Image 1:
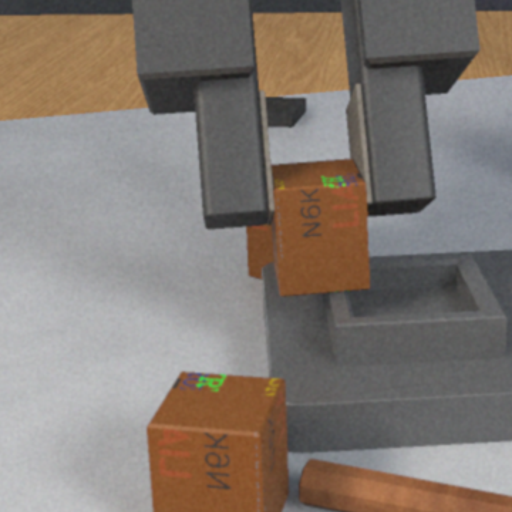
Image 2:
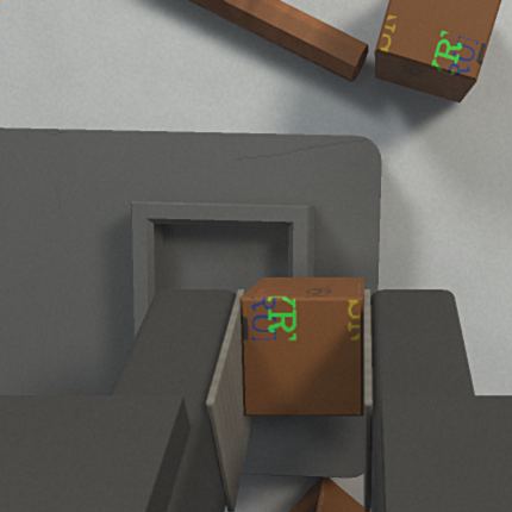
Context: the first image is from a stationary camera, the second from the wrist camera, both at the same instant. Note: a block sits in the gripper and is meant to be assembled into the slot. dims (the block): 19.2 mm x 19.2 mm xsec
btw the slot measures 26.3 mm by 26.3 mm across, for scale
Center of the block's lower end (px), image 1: [320, 277]
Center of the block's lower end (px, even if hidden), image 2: [314, 325]
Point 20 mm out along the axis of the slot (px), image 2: [189, 309]
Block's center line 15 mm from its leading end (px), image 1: [317, 212]
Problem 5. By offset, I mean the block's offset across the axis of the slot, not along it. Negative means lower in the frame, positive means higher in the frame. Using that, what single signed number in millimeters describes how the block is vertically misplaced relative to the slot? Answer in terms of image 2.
-6.2 mm
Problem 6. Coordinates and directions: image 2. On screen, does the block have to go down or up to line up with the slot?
Up
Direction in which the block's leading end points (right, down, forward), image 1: [0.05, 0.95, 0.30]
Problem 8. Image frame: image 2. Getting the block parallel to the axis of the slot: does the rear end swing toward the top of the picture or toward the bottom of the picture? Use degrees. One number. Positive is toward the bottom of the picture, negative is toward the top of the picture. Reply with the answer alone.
-1
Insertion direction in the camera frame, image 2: [0.03, -0.12, 0.99]
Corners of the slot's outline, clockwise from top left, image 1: [341, 266], [456, 260], [482, 308], [354, 315]
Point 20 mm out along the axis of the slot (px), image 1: [409, 198]
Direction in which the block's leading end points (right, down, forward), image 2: [0.00, -0.15, 0.99]
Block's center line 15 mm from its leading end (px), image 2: [307, 344]
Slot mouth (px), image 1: [408, 286]
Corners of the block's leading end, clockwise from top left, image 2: [266, 279], [361, 279], [361, 371], [268, 371]
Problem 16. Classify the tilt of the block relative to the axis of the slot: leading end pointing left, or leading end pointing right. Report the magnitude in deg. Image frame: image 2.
Left, 1 degree
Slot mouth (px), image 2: [219, 293]
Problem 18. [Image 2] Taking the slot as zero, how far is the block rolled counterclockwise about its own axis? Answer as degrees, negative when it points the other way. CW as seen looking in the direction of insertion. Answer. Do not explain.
+1
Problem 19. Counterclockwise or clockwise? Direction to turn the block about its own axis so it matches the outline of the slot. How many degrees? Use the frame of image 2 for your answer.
Clockwise, 1 degree
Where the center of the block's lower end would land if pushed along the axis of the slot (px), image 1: [320, 280]
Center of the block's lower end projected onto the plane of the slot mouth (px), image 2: [314, 325]
